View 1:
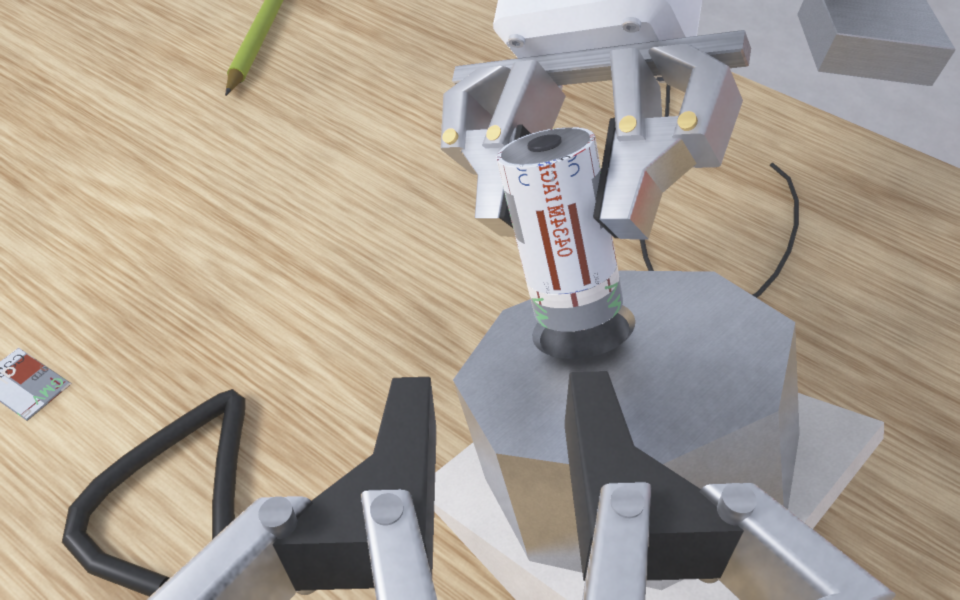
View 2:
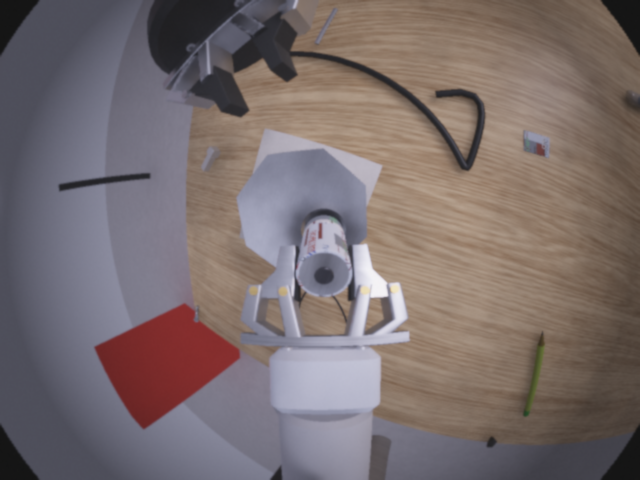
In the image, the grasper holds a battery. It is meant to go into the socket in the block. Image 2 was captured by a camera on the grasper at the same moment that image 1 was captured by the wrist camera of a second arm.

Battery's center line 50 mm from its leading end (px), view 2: [324, 275]
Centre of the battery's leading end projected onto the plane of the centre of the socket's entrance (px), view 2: [323, 230]
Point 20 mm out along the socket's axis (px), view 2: [323, 241]
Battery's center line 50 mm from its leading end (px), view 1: [544, 145]
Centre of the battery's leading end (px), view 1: [578, 306]
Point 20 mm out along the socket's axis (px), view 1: [570, 269]
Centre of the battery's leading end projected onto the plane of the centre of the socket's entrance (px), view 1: [582, 327]
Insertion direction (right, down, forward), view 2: [0.01, -0.40, 0.92]
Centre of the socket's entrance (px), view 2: [323, 230]
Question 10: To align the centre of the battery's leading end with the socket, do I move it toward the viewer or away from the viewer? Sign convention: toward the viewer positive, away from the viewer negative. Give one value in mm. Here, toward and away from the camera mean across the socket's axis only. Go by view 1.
0
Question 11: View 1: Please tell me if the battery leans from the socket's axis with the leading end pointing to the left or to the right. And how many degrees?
0°
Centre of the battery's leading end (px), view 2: [323, 234]
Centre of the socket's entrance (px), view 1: [582, 327]
